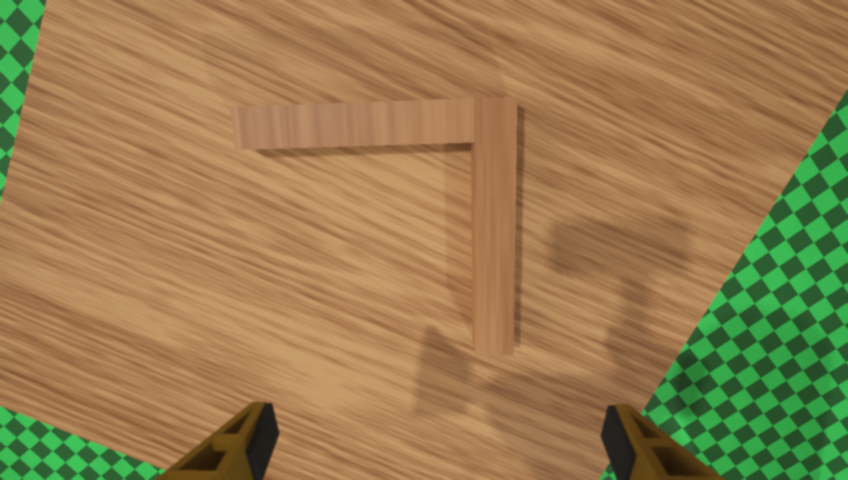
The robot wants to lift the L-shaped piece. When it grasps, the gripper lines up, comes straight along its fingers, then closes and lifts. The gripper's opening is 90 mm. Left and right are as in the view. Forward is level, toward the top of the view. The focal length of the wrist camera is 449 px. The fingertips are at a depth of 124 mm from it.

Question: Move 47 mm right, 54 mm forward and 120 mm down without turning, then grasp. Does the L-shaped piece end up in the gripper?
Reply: Yes
